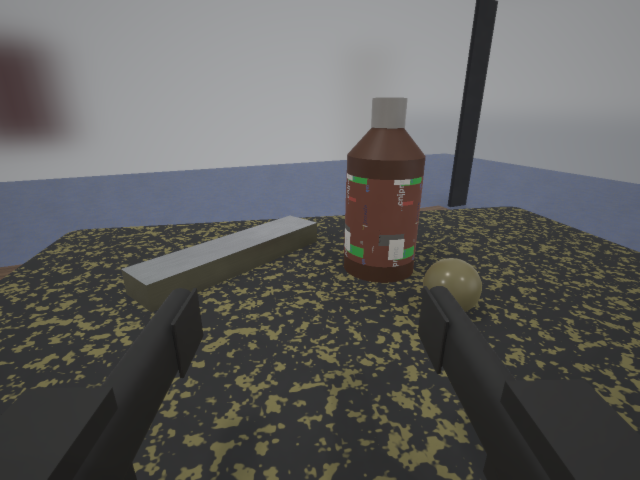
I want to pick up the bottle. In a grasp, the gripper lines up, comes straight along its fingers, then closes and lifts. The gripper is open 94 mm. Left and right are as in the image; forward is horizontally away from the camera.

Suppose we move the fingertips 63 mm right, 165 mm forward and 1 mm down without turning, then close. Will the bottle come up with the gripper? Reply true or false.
true

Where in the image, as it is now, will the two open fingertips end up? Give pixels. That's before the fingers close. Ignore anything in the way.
[334, 208] and [441, 208]

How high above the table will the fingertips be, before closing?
60 mm

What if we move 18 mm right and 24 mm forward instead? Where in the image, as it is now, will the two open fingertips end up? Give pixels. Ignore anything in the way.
[253, 285] and [443, 283]

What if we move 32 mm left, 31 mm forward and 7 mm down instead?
[159, 289] and [341, 288]
